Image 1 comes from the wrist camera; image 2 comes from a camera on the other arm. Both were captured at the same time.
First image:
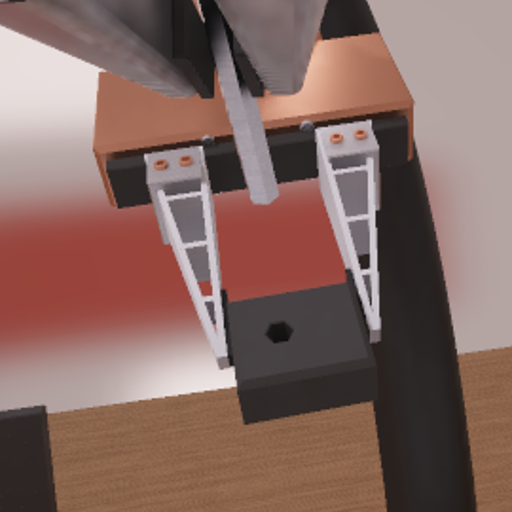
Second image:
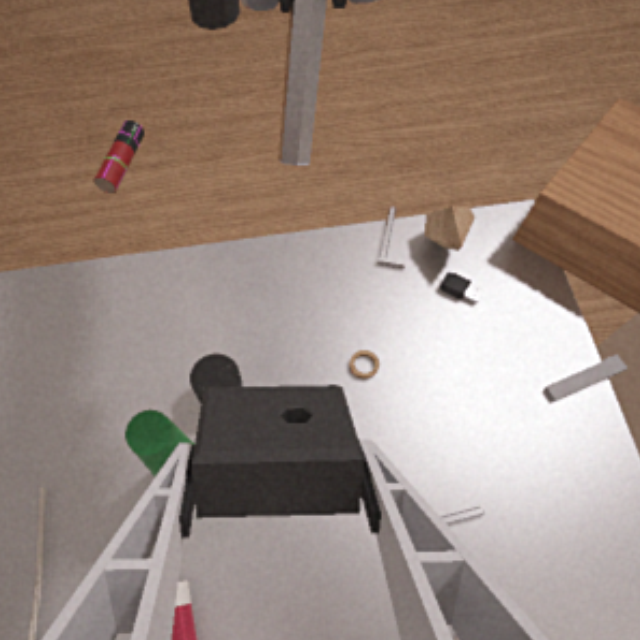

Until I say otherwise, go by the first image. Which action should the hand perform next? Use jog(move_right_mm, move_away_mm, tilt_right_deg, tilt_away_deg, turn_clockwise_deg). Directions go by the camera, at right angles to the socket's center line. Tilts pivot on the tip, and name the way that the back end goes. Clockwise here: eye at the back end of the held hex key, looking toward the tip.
jog(-0.8, 8.4, 5, 0, -21)
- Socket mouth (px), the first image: [279, 331]
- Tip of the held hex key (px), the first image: [264, 196]
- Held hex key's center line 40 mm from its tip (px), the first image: [219, 17]
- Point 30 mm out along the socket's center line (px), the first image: [267, 246]
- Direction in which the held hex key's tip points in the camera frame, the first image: [0.14, 0.74, 0.66]
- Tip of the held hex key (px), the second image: [293, 163]
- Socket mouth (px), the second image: [296, 414]
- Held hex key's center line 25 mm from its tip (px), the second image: [307, 10]
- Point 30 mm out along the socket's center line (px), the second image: [298, 285]
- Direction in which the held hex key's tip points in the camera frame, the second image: [-0.07, 0.89, 0.45]
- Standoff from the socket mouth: 51.9 mm
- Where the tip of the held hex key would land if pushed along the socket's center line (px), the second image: [291, 395]
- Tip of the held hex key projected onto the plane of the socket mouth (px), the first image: [286, 356]
